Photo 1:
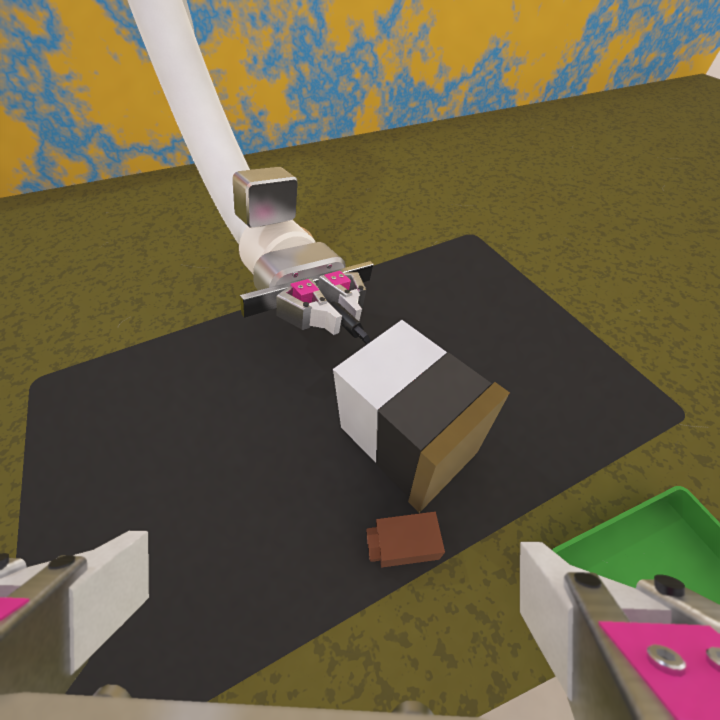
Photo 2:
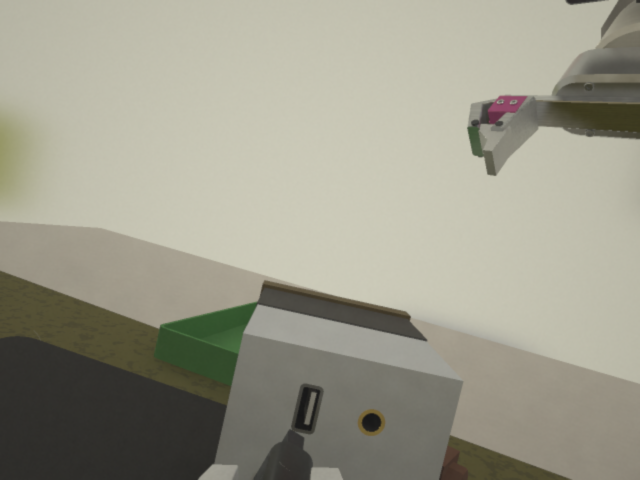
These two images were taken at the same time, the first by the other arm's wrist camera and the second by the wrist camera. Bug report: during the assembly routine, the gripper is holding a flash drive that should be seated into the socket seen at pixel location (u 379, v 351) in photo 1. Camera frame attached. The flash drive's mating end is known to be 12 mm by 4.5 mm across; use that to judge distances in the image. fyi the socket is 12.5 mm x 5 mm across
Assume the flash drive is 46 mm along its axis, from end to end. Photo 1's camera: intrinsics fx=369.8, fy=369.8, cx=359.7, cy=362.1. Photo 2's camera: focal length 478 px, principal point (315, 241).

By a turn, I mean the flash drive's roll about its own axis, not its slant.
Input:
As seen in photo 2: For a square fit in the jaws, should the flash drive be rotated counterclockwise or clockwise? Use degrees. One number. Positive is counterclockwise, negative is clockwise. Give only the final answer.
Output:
31
